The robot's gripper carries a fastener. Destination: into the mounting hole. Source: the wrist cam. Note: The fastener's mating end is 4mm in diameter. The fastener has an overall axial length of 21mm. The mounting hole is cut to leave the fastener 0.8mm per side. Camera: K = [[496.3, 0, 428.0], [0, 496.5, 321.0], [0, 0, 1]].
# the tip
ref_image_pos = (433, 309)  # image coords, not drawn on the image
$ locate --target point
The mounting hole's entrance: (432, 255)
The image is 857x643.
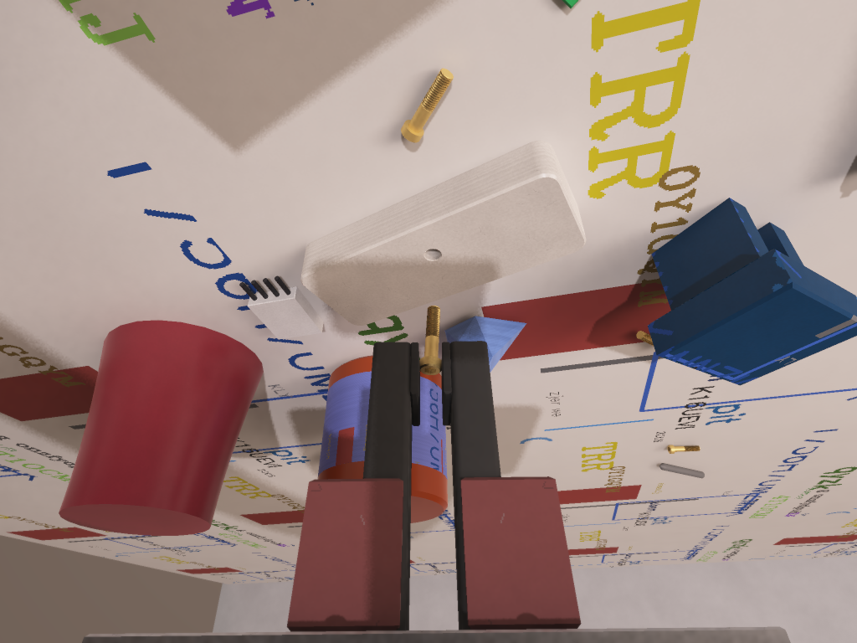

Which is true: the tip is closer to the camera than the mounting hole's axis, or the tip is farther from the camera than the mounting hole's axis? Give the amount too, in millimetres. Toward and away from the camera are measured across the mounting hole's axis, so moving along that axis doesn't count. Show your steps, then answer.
Tip at (433, 309), mounting hole at (432, 255)
Gap along the axis ≈ 24.9 mm
Pushed straight in, it lands at (432, 247)
Its miss has a component of 7.8 px closer to the camera
Scale that way ≈ 2.06 px/mm
Offset = 7.8 / 2.06 = 3.8 mm
So: closer, 3.8 mm

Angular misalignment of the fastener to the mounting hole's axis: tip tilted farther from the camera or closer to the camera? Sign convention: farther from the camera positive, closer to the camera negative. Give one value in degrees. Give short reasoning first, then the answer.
If it were straight, the fastener would be seen about 54° from end-on
It's seen about 54° from end-on
Its rear end leans 54 - 54 = 0°
So: 0

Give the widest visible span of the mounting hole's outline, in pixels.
16 px

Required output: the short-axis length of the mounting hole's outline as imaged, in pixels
11 px

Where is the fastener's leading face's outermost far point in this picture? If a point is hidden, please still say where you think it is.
(434, 312)

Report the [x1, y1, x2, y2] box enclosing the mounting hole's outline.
[424, 249, 441, 260]

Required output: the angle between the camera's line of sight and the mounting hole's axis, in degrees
48 degrees

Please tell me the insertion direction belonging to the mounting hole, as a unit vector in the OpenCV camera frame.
[-0.01, -0.83, 0.56]

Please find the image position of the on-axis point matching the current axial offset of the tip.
(433, 316)
